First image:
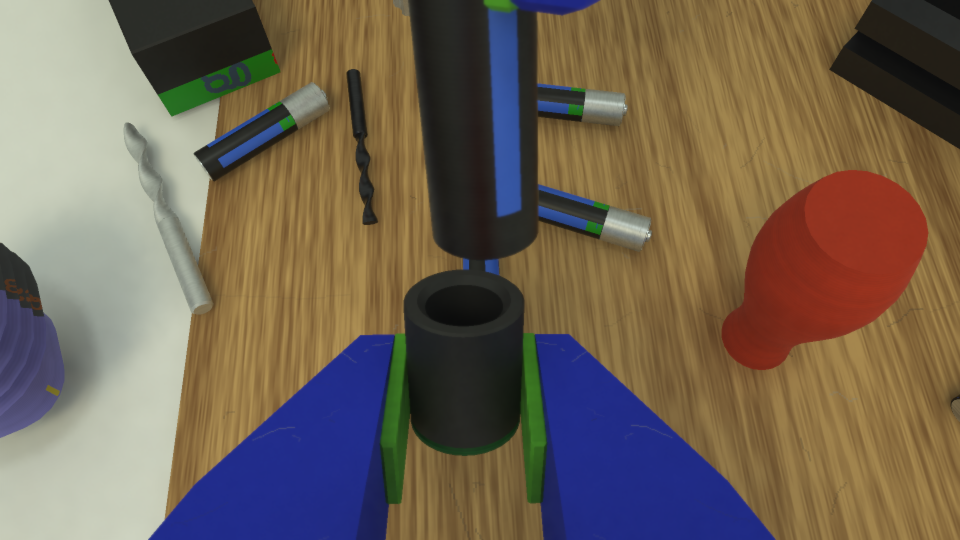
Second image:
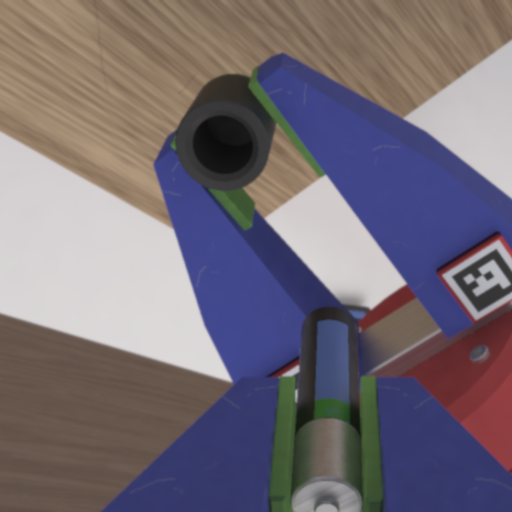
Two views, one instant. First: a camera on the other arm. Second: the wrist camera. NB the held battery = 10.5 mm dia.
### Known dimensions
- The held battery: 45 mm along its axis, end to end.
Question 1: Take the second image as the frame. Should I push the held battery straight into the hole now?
No. Tilt the held battery's back end 5 degrees to the near side, pivoting on its tip. Move the held battery 27.1 mm left and 21.2 mm to the near side. Then slide it straight in.
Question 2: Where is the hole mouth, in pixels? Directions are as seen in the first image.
x=464, y=299
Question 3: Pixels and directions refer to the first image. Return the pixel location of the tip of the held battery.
x=485, y=233
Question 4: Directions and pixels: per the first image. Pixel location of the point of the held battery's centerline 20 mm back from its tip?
x=474, y=30
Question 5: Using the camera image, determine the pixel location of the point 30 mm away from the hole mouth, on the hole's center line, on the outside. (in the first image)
x=461, y=120
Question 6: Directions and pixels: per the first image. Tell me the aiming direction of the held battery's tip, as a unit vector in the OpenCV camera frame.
[0.05, 0.82, 0.57]
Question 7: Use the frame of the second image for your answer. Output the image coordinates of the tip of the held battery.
x=329, y=328
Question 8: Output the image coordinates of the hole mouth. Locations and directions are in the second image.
x=222, y=147
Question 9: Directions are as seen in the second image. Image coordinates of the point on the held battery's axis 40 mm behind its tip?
x=327, y=484
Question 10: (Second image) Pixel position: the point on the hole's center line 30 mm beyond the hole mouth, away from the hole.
x=200, y=197
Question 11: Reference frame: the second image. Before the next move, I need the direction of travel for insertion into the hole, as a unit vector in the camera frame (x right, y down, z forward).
[0.00, -0.46, 0.89]
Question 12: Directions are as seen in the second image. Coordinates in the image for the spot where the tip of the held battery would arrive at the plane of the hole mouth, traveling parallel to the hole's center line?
x=330, y=260
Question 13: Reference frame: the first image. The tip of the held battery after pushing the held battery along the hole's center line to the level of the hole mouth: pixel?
x=484, y=454
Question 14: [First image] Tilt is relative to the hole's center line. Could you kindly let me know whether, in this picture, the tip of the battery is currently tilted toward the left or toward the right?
The tip is tilted toward the right.
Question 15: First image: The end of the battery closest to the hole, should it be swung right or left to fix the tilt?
It should be swung left.
